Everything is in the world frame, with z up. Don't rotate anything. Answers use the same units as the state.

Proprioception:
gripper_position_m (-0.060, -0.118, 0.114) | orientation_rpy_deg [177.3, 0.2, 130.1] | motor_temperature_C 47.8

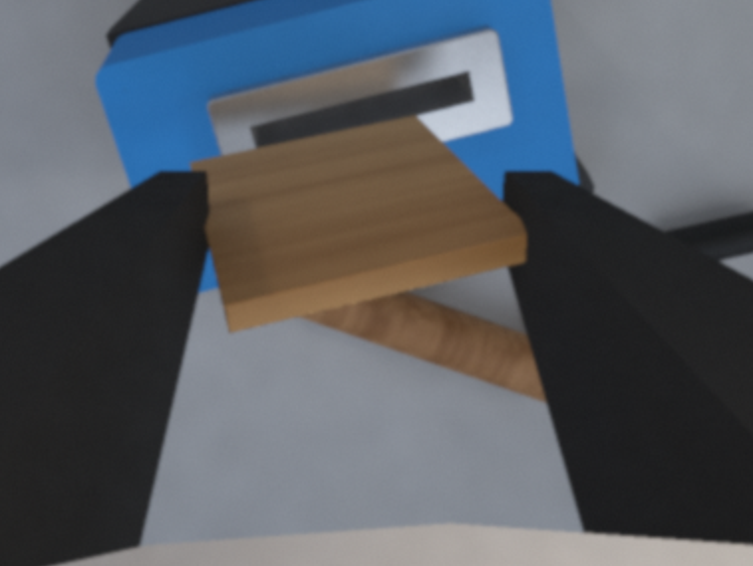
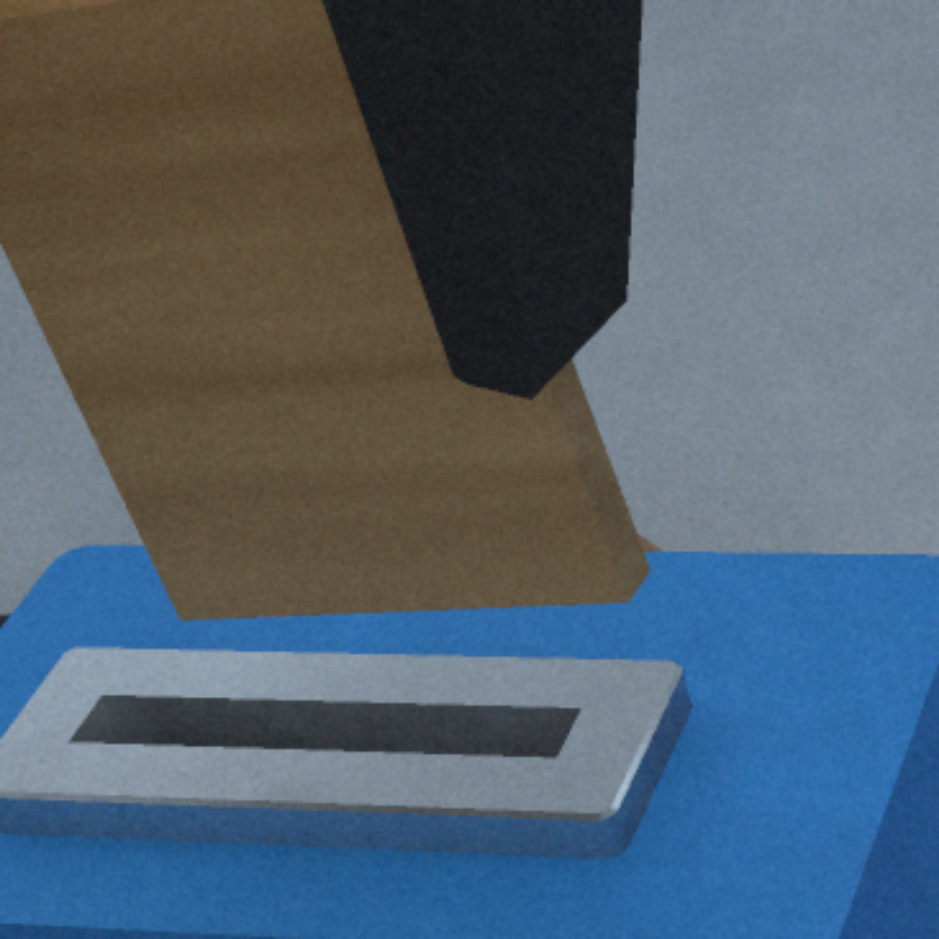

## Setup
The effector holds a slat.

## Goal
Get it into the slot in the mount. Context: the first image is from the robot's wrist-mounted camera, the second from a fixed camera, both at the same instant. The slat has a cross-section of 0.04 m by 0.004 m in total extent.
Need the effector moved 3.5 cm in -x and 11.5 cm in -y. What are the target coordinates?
(-0.095, -0.233, 0.114)

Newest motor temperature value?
47.8 C
